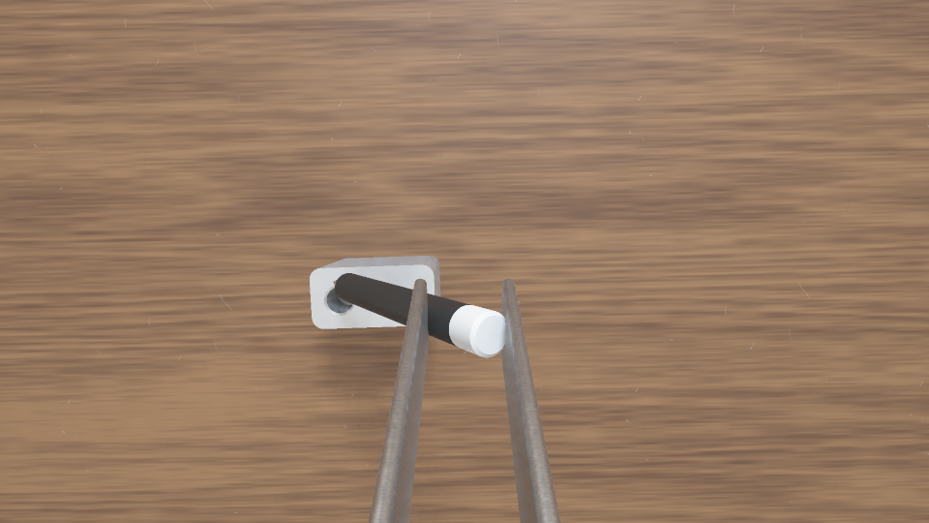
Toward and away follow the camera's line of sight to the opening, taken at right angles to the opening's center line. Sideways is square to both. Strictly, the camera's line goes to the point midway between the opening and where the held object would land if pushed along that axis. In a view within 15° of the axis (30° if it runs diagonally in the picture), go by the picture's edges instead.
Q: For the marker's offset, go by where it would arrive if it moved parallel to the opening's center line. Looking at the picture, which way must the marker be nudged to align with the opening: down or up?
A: Down
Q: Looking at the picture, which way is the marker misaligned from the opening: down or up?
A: Up
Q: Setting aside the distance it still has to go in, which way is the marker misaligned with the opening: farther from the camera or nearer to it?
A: Nearer
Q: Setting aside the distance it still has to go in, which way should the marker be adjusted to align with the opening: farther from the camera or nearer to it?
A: Farther
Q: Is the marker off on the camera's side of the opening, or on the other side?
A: the camera's side
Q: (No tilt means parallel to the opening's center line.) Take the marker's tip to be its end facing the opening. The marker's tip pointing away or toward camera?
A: away
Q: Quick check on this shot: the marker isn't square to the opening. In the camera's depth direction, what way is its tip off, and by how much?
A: Away from the camera, 28°
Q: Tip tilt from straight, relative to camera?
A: 28° away from the camera.
